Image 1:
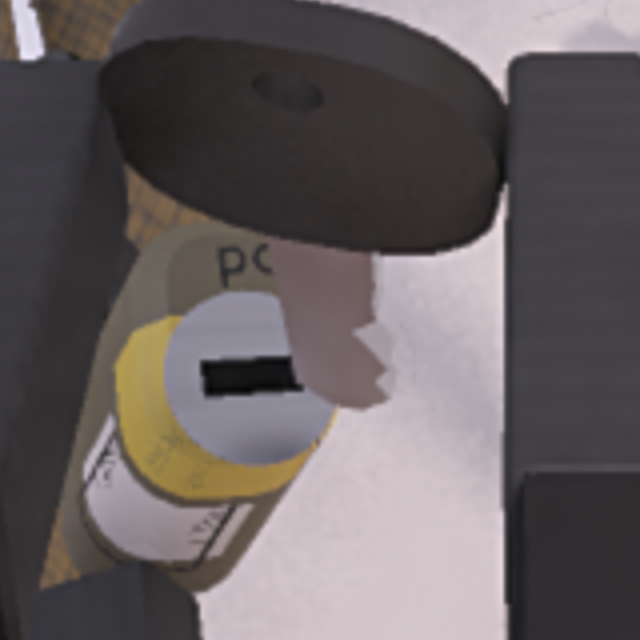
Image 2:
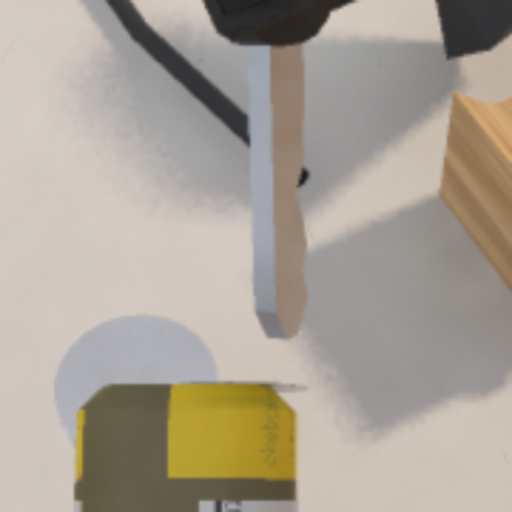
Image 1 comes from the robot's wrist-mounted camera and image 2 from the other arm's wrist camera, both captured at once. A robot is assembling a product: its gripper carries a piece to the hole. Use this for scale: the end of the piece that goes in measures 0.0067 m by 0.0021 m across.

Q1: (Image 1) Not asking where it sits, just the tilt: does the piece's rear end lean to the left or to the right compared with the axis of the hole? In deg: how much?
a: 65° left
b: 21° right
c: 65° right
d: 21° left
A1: d
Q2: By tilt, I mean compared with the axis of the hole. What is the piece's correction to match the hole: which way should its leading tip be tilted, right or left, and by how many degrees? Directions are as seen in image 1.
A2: Left, 21 degrees
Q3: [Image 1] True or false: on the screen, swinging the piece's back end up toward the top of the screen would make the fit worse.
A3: False
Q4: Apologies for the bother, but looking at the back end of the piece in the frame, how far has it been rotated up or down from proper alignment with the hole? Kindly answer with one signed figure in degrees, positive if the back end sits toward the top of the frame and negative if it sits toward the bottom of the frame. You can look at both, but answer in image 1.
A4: -4°
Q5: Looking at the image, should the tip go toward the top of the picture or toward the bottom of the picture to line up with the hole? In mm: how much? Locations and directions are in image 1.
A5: 3 mm up
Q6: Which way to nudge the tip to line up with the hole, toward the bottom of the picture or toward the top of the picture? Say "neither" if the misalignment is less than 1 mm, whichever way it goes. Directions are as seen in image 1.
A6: up
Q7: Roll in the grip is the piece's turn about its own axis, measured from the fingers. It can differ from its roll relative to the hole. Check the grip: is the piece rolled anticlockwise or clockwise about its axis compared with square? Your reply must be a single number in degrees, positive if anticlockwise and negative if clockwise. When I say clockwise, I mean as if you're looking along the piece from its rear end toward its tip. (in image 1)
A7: -12
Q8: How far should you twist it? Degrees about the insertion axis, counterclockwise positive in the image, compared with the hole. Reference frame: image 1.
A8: +24
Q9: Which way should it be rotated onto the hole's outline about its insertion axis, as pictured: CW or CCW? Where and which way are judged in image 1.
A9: CCW
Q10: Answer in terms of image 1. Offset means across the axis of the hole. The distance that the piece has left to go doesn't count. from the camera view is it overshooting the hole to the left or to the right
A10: to the right
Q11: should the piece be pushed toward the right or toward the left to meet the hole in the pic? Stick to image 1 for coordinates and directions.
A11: toward the left
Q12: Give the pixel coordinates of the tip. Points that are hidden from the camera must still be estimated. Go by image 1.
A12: (351, 393)
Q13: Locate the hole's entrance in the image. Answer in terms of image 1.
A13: (252, 376)
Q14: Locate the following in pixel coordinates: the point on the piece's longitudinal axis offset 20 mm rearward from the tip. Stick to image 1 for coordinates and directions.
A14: (329, 264)
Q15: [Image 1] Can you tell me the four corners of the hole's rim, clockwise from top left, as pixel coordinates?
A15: (198, 360), (299, 354), (304, 391), (203, 398)
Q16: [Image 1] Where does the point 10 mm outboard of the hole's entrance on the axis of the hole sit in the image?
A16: (292, 310)
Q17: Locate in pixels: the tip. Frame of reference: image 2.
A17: (282, 336)
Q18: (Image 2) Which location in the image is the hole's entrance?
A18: (234, 388)
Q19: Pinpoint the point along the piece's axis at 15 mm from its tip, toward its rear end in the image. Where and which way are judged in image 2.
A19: (278, 169)
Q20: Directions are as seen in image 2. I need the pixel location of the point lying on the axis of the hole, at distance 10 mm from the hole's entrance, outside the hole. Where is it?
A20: (235, 271)
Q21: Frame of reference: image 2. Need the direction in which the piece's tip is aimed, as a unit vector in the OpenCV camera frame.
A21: [0.01, 0.98, 0.19]
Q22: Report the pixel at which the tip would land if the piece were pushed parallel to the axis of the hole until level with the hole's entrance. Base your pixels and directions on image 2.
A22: (282, 393)
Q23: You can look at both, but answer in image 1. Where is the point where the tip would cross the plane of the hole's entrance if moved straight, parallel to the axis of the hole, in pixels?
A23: (330, 425)
